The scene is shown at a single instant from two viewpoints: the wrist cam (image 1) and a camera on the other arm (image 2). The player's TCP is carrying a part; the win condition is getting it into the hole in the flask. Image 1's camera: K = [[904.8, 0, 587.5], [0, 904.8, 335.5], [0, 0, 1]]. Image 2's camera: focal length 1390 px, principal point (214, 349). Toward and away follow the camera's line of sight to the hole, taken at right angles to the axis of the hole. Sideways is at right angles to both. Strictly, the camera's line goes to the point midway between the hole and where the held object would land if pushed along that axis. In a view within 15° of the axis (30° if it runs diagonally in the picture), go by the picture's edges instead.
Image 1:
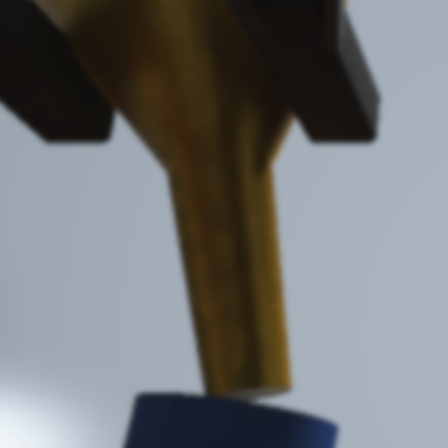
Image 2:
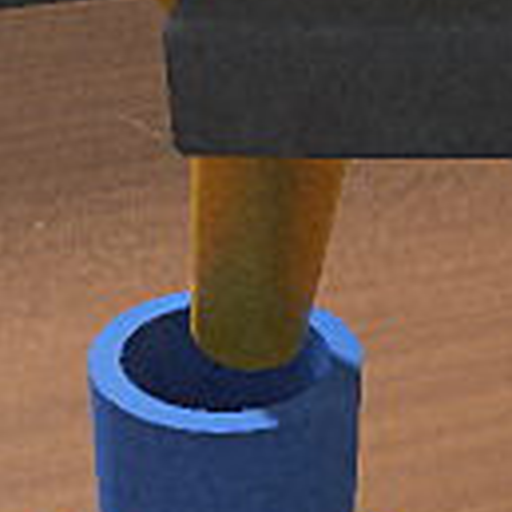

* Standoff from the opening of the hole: 2.1 mm
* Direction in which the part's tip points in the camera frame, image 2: [-0.06, 0.66, 0.75]
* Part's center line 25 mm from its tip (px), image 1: (225, 206)
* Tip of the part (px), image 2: (248, 326)
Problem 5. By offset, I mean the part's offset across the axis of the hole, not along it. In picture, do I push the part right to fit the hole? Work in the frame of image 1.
No
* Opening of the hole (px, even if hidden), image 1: (240, 413)
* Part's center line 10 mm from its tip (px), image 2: (258, 247)
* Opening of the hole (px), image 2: (225, 353)
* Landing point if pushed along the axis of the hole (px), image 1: (246, 412)
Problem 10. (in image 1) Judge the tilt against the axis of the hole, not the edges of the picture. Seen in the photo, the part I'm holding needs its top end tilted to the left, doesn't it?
No
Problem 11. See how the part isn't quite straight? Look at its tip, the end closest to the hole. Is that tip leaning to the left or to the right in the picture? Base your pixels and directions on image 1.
Right
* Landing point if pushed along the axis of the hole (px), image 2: (248, 346)
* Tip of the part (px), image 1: (249, 395)
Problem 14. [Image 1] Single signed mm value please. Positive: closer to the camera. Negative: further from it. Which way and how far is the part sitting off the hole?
2.4
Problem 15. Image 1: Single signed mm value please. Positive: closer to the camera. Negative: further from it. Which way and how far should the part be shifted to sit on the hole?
-2.4
